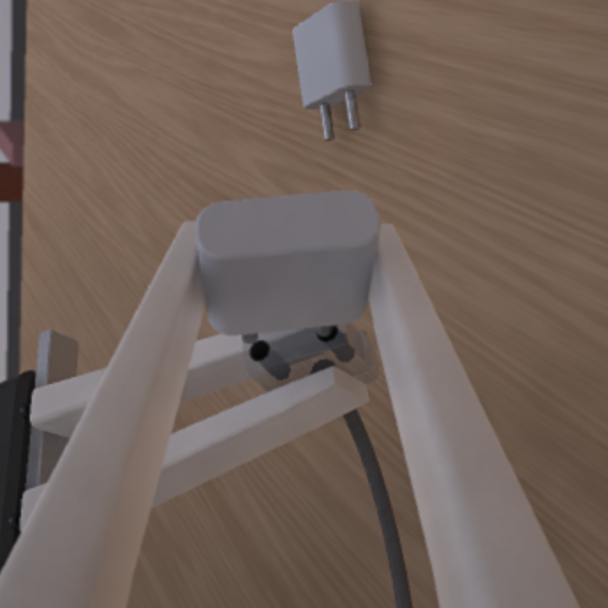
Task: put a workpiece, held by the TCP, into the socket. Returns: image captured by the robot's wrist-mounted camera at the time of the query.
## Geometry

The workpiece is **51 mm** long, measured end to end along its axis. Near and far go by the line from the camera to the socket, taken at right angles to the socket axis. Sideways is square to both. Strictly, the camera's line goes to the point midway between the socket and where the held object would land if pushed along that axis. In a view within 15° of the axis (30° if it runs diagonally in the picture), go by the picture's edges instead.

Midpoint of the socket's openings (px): [293, 341]
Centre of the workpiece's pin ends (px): [287, 333]
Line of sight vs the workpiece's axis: 26°
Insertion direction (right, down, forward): [0.35, 0.55, 0.76]
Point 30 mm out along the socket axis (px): [246, 292]
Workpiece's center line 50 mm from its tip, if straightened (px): [198, 241]
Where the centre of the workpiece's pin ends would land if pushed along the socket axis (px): [294, 340]
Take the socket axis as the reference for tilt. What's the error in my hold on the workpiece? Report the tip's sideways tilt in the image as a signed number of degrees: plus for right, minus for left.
-18°
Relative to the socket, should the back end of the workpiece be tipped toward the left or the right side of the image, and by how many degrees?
Toward the left side, 18 degrees
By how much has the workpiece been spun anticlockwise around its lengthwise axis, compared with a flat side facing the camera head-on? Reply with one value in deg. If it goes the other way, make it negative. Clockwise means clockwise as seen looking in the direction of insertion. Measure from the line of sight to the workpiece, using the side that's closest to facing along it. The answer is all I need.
7
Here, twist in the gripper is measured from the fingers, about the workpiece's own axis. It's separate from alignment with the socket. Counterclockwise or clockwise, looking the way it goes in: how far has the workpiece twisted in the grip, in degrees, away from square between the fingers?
counterclockwise, 7 degrees
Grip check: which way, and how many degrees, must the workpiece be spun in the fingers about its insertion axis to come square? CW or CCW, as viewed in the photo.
CW 7°
